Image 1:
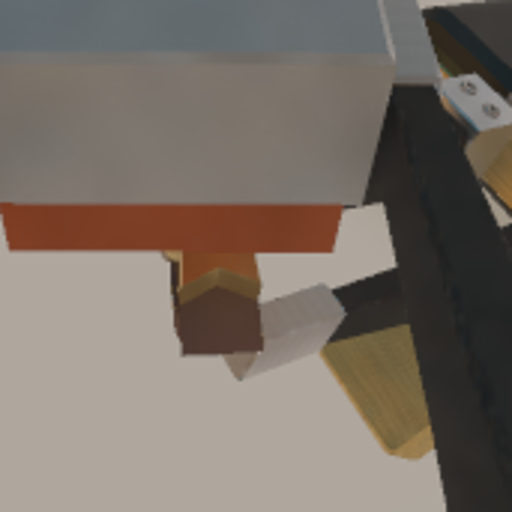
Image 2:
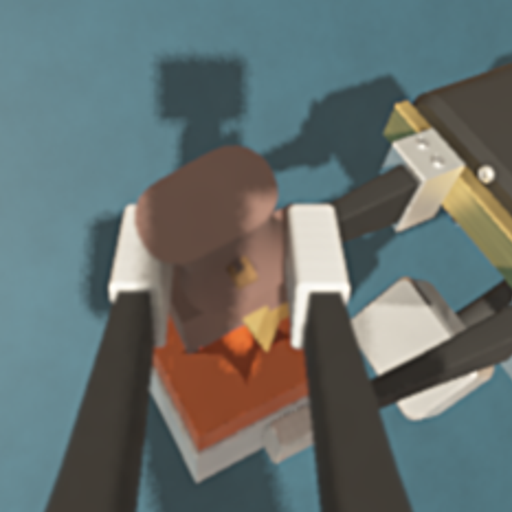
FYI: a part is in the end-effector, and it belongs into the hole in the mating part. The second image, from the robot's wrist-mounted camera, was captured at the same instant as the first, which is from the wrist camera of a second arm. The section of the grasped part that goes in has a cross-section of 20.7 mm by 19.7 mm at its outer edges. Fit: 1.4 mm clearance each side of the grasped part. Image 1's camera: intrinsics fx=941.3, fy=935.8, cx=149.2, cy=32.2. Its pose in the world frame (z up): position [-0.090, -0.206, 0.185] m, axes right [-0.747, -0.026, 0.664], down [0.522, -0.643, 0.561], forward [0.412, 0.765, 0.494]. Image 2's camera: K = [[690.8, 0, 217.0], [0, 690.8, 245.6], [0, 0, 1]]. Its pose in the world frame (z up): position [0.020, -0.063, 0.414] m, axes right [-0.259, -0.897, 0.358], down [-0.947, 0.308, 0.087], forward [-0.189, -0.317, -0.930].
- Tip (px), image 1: (215, 230)
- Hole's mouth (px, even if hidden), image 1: (170, 124)
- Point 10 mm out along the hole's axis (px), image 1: (170, 167)
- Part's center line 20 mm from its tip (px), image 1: (212, 263)
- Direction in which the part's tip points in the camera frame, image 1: [-0.03, -0.47, -0.88]
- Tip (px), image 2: (259, 303)
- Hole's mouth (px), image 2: (236, 328)
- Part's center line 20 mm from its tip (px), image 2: (241, 270)
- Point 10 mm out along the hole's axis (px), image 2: (238, 310)
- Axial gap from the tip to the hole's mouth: 26.0 mm
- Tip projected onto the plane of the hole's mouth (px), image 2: (251, 351)
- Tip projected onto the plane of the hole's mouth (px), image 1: (222, 126)

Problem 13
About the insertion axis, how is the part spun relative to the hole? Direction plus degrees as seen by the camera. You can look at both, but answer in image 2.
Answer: CW 4°

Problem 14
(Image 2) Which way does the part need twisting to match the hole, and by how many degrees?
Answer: Counterclockwise, 4°

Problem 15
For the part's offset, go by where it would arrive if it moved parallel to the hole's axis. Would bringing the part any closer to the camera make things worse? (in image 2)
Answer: Yes

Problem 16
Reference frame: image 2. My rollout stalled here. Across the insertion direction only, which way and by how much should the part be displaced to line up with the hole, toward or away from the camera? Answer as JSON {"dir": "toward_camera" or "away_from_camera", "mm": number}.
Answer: {"dir": "away_from_camera", "mm": 5.5}

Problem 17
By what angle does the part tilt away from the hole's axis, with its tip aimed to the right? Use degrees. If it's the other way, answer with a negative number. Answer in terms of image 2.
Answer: 13

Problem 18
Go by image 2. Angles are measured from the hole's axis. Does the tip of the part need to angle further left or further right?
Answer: Further left

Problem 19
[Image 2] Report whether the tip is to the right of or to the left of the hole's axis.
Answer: Right

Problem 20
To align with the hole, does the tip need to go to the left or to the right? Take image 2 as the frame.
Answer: Left

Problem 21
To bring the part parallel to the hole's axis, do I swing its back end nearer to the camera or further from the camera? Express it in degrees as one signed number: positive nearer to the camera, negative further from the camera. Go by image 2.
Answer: -11

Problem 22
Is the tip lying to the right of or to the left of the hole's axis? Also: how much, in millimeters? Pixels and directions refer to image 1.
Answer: Right, 7.1 mm

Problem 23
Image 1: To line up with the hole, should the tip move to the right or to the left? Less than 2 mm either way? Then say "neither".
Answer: Left

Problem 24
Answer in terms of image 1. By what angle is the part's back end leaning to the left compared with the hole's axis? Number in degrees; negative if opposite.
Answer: 0
